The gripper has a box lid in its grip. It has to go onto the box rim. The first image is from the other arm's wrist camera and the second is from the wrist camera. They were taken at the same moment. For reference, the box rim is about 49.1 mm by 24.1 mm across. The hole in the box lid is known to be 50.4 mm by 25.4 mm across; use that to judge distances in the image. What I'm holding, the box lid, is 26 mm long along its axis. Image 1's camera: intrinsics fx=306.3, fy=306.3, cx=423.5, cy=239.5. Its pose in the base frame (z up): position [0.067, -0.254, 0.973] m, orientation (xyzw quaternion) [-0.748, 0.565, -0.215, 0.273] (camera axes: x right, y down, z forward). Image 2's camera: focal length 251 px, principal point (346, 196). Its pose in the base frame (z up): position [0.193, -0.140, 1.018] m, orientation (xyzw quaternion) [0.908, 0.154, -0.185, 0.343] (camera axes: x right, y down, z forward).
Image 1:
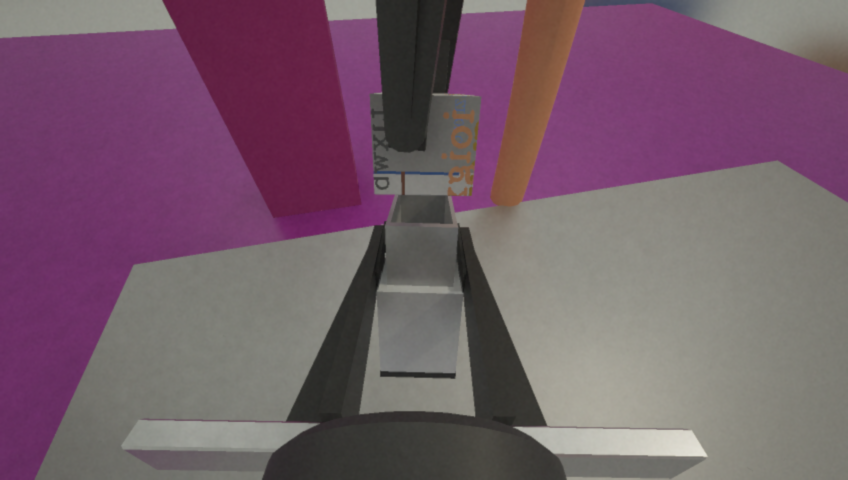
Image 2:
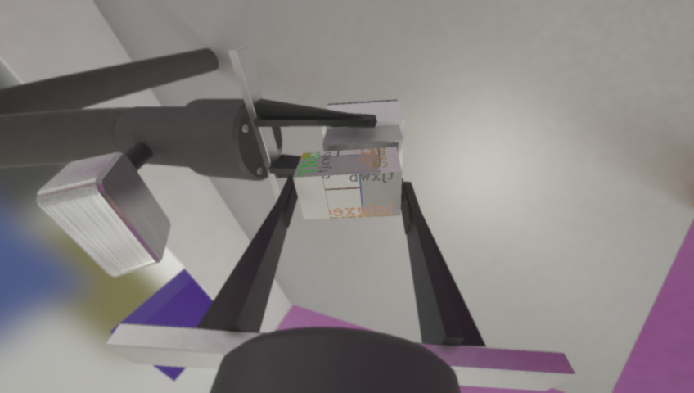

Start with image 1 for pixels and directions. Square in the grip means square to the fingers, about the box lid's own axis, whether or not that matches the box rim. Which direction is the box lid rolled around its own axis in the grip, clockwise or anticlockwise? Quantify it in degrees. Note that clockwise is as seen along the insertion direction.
8.1° anticlockwise
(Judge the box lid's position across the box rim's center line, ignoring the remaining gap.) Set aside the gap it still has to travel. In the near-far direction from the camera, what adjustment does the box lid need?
Move it farther from the camera.
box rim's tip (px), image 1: (422, 202)
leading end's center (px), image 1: (422, 173)
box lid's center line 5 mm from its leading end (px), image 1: (422, 159)
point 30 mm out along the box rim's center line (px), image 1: (424, 122)
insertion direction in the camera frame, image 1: [-0.03, 0.90, 0.44]
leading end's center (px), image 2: (350, 170)
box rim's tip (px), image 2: (363, 159)
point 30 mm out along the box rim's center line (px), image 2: (363, 186)
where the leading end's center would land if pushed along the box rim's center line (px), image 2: (351, 159)
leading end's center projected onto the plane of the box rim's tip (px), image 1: (421, 208)
